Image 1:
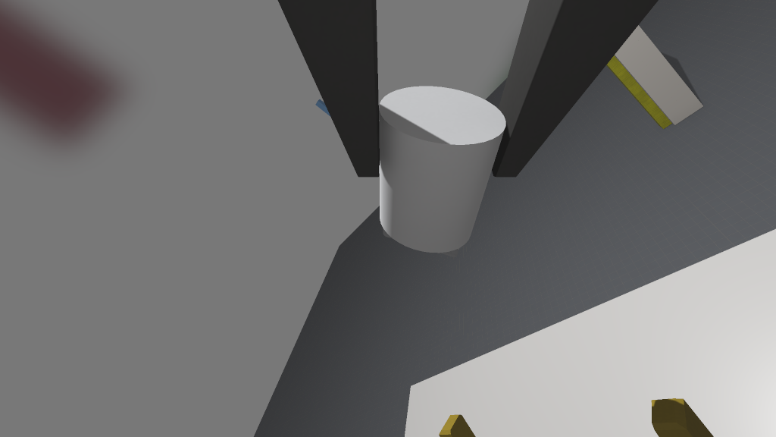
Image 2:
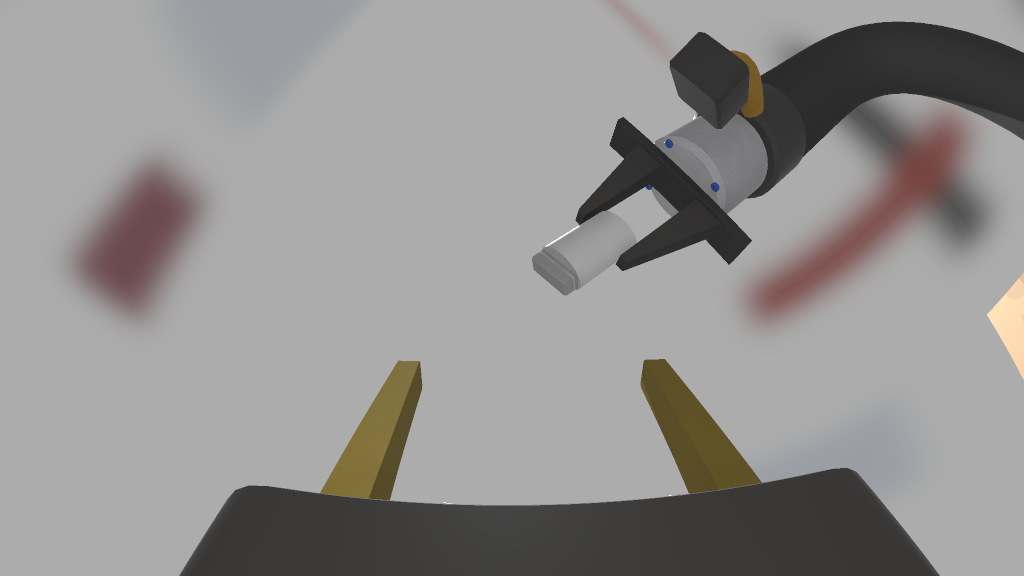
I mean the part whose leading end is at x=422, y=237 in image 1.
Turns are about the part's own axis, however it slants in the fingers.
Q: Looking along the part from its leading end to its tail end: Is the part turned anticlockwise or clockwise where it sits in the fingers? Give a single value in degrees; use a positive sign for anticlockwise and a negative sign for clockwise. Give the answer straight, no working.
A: +20
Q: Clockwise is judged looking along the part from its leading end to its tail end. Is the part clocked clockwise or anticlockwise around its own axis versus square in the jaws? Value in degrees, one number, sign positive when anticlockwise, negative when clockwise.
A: +20
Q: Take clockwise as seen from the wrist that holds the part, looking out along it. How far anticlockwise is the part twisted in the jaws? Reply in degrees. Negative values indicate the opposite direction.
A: -20
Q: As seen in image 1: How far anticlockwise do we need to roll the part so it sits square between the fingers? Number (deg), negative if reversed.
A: +20
